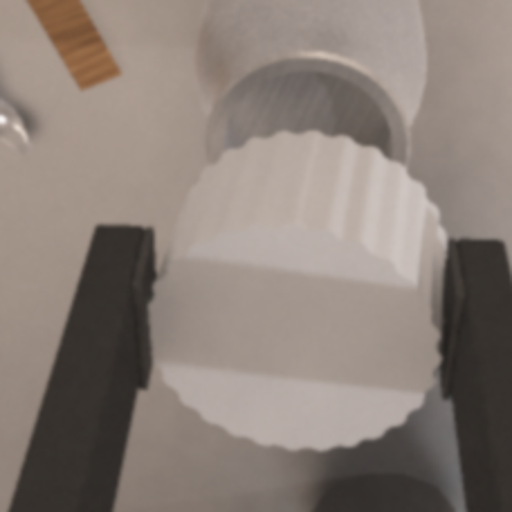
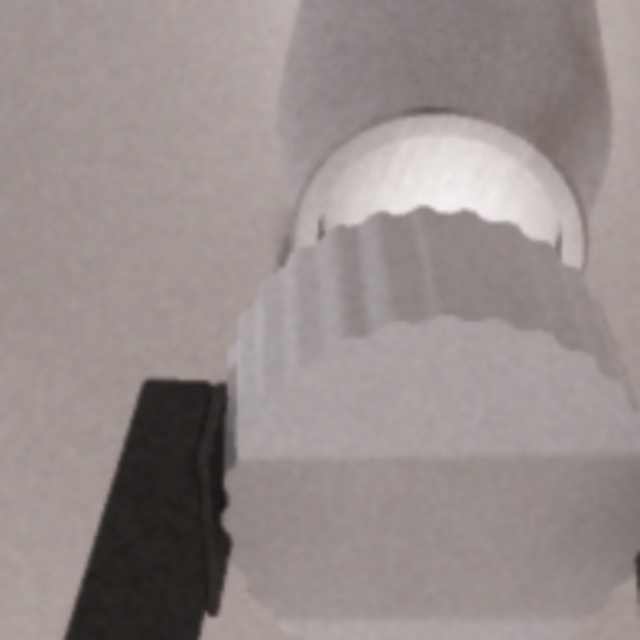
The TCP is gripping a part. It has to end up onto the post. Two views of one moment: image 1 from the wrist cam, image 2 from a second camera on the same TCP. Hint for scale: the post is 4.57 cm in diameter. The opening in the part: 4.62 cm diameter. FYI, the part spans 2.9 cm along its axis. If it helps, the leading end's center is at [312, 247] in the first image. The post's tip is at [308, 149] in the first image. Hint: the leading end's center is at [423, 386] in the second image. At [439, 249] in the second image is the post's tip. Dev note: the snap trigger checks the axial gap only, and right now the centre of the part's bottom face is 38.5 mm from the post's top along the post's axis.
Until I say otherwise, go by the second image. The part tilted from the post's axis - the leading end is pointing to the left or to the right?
left
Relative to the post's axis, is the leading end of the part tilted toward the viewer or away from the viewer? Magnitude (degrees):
away, 3°
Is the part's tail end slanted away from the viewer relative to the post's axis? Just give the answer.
no
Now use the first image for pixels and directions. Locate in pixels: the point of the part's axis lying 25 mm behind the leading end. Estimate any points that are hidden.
[295, 331]
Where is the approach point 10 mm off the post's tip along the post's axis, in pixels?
[307, 172]
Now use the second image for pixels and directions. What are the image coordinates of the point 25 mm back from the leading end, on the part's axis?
[441, 491]
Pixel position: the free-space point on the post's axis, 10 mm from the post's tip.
[438, 282]
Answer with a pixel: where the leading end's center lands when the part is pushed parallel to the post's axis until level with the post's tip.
[430, 248]
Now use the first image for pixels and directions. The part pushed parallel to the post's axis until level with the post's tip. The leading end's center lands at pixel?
[314, 151]
